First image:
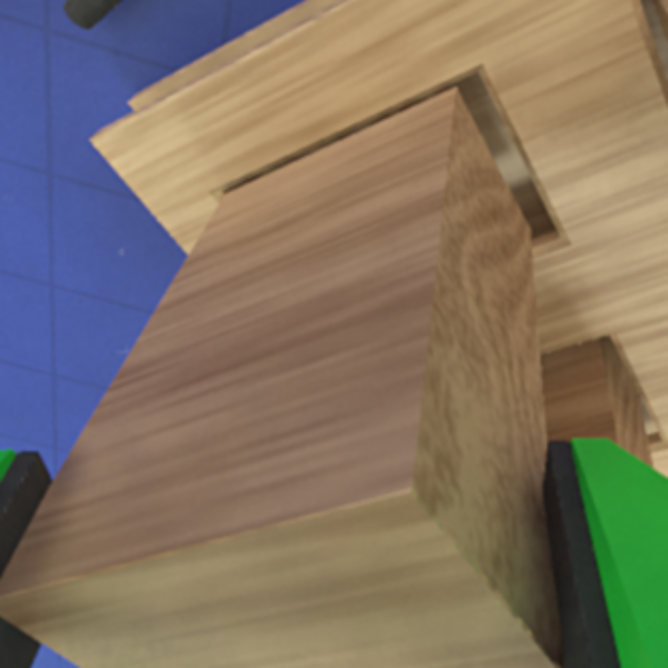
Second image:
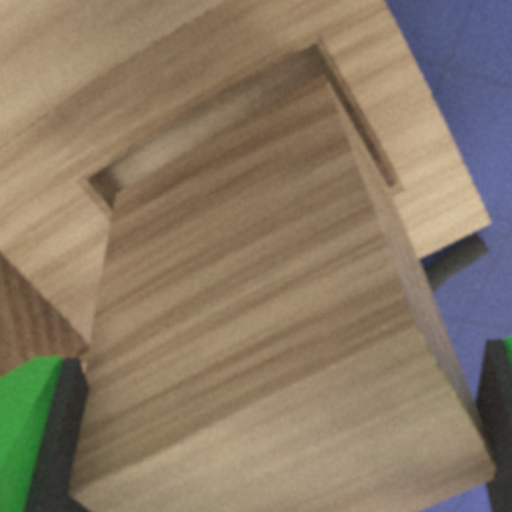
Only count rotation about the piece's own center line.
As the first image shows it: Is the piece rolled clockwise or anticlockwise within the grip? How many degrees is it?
Anticlockwise, 27°
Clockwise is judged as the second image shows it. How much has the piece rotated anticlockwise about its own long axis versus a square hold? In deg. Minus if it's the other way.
27
